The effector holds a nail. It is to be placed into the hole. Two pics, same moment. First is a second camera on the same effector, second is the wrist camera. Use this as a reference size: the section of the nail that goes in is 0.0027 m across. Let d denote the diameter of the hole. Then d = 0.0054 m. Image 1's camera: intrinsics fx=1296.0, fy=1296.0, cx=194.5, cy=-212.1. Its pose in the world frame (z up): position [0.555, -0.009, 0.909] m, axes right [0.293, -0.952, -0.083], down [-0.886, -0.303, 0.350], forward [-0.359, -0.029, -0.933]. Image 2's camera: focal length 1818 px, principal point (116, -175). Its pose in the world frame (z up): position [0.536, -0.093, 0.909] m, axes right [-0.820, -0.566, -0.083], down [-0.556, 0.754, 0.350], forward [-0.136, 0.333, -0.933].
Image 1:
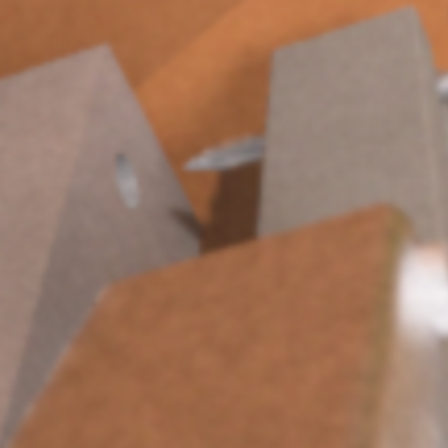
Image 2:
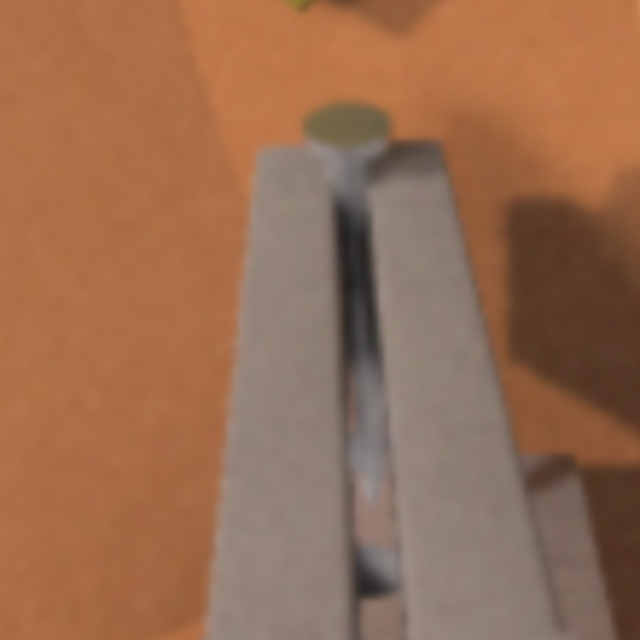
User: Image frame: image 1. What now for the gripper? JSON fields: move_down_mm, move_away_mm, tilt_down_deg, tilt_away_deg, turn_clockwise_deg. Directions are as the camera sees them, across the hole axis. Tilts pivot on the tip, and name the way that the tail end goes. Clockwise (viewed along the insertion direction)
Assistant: {"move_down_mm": -0.4, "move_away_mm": -0.5, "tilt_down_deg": 0, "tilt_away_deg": 0, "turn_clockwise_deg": 0}
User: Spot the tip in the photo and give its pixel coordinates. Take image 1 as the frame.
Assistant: (184, 167)
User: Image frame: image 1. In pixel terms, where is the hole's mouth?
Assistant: (127, 180)
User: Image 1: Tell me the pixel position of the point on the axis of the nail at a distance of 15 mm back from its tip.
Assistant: (326, 123)
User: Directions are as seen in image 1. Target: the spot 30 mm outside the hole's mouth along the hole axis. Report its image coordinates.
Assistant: (412, 91)
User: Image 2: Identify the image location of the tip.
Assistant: (373, 503)
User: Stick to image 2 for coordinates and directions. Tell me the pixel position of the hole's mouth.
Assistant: (369, 571)
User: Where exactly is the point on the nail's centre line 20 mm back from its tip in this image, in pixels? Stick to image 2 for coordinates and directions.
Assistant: (356, 266)
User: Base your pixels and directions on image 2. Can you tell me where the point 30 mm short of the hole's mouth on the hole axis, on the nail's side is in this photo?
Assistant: (344, 218)
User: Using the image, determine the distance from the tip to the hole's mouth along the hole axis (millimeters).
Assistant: 6.0
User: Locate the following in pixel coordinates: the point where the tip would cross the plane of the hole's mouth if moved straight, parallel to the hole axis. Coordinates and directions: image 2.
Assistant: (378, 569)
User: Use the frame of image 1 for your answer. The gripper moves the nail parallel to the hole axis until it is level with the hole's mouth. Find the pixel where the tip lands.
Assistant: (129, 184)
